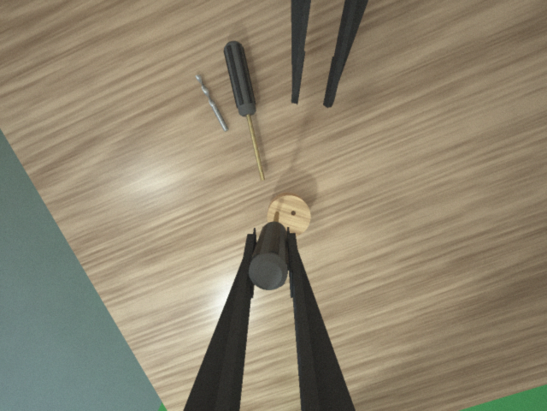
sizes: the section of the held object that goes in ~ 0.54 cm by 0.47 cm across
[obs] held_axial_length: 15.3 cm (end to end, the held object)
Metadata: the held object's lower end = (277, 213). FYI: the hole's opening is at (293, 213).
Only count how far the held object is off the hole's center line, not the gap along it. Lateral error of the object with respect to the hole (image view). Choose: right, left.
Left
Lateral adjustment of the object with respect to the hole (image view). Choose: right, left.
Right
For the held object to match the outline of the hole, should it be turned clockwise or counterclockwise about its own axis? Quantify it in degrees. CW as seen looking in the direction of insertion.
Can't tell exactly from this view: somewhere between 54° clockwise and 2° clockwise. A closer look or another angle would help.
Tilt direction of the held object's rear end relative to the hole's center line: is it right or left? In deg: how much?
2° left
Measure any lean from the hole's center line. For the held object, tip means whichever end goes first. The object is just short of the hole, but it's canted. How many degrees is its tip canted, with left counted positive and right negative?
-2°
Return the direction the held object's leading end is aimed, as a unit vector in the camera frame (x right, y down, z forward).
[0.05, -0.17, 0.98]
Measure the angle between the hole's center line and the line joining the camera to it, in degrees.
13
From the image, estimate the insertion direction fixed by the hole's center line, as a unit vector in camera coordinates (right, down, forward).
[0.01, -0.18, 0.98]
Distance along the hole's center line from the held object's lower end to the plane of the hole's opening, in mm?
Unclear when looking along the axis: roughly 0 to 5 mm. A look from the side would help.
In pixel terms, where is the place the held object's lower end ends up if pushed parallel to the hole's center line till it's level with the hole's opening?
(277, 213)
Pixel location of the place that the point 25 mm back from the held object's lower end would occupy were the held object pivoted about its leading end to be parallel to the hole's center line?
(277, 218)
